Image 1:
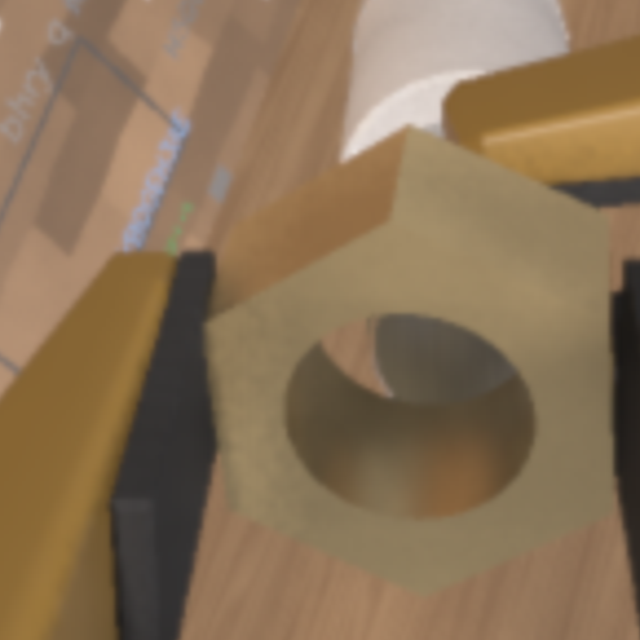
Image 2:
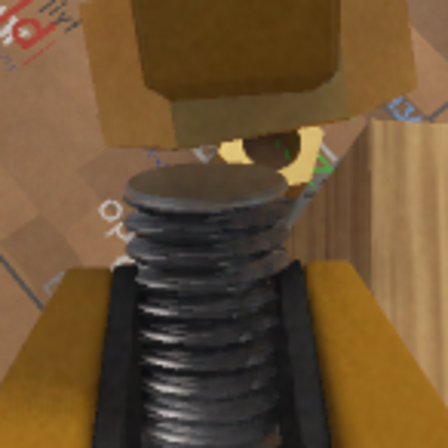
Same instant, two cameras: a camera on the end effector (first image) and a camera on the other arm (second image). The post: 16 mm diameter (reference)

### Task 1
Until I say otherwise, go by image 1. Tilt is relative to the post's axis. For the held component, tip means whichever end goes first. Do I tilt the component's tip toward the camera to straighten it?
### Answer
No.
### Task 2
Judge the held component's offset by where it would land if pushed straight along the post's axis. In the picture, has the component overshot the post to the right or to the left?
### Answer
It has overshot to the left.
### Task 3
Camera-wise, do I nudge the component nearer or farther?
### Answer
farther
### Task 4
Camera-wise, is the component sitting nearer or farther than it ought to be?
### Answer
nearer
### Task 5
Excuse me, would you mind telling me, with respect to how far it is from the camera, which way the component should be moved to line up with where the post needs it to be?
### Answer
Farther from the camera
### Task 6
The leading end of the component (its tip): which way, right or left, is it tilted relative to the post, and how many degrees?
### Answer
Right, 5°
